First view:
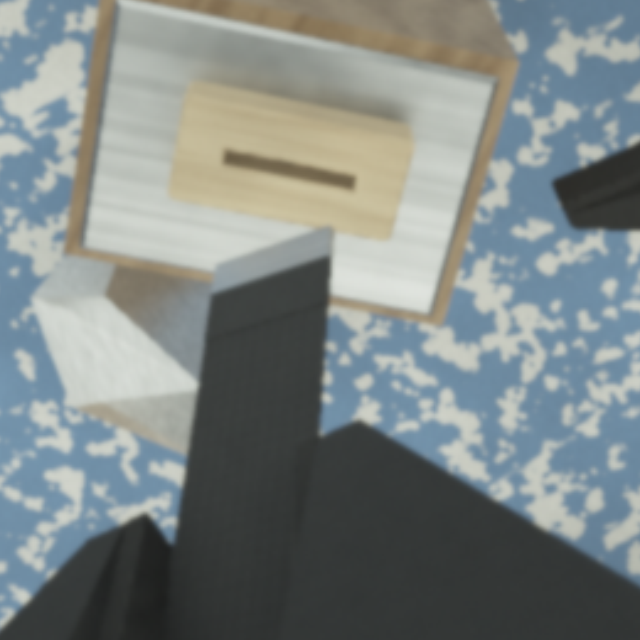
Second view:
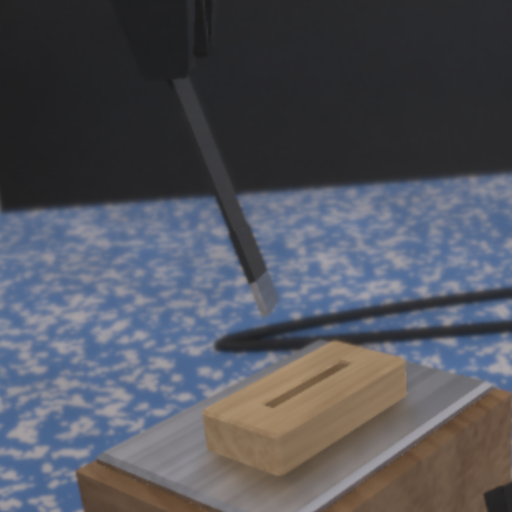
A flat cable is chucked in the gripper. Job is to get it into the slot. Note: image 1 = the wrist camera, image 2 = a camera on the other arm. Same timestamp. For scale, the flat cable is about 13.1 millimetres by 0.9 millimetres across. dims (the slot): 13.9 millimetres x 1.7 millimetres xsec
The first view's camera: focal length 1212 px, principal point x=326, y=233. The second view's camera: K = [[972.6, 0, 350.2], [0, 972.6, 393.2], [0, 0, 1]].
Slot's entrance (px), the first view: x=290, y=171
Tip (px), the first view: x=274, y=247
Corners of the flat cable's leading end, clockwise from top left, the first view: x=215, y=264, x=330, y=224, x=334, y=230, x=220, y=269
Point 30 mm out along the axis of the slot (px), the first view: x=279, y=306
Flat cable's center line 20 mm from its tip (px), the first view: x=255, y=412
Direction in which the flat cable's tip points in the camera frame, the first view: [0.05, -0.71, 0.70]
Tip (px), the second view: x=271, y=308
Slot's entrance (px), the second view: x=307, y=382
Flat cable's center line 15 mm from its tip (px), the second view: x=222, y=186
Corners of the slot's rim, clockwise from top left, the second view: x=262, y=403, x=339, y=360, x=349, y=363, x=273, y=406
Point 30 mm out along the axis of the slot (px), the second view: x=284, y=122
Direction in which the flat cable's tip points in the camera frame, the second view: [0.36, 0.91, 0.21]
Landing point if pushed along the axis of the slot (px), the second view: x=277, y=372
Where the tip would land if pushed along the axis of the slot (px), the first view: x=277, y=214
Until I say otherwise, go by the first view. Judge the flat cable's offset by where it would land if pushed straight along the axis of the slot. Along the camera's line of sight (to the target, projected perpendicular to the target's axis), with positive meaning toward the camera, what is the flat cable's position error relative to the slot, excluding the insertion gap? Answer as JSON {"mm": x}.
{"mm": -5}
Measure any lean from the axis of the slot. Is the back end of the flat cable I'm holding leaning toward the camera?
No.
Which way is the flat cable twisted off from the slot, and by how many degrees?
Counterclockwise, 40°
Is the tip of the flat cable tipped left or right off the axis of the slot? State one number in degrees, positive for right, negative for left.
1
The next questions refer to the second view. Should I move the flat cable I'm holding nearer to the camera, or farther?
I should move it nearer.
